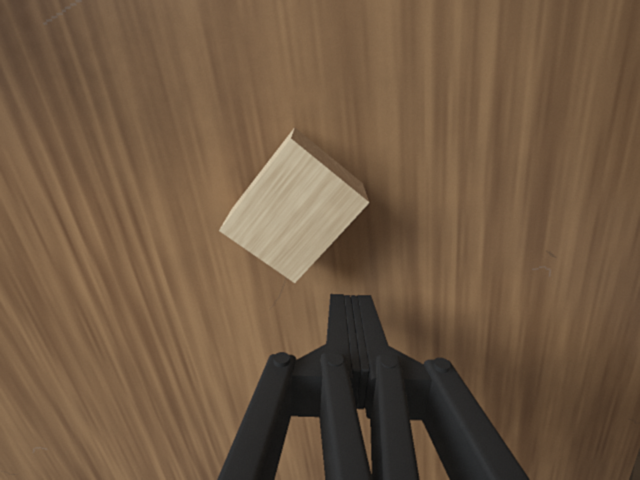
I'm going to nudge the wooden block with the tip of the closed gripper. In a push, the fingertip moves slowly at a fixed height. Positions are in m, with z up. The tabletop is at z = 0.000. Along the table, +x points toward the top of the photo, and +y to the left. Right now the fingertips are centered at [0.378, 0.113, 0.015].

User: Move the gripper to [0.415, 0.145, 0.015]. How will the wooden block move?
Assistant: It slides, and turns clockwise by about 60° (seen from above).

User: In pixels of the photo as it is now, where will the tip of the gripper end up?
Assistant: [260, 222]
